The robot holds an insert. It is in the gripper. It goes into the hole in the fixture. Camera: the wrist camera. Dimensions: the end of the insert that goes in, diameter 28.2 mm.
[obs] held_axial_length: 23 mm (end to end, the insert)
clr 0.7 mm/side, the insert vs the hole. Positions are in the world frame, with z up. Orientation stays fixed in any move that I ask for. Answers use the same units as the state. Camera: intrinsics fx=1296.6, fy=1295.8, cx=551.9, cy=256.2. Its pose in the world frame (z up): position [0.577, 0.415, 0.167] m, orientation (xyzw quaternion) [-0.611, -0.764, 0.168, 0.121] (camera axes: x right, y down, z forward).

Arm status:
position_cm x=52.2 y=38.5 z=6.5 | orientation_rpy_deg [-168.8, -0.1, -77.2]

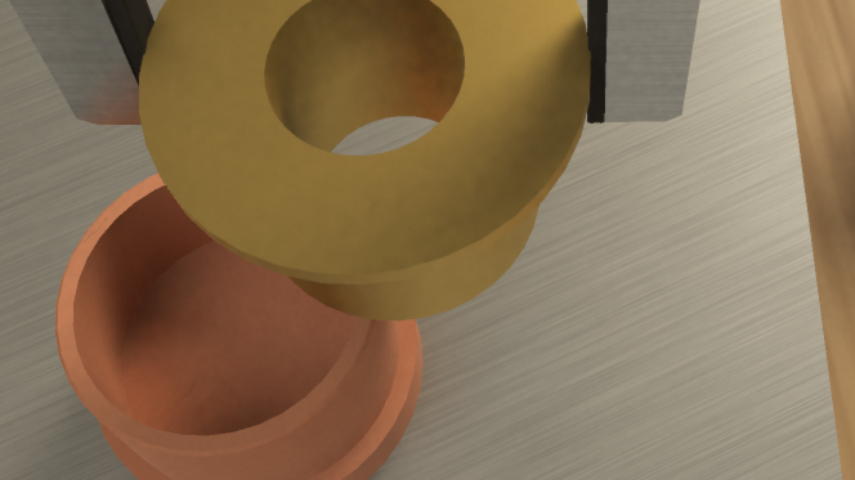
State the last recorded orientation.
[-168.8, -0.1, -77.2]

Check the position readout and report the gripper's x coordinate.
52.2 cm

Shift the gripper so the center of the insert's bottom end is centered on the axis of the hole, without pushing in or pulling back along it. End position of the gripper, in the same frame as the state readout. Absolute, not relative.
x=53.4 y=36.8 z=6.5
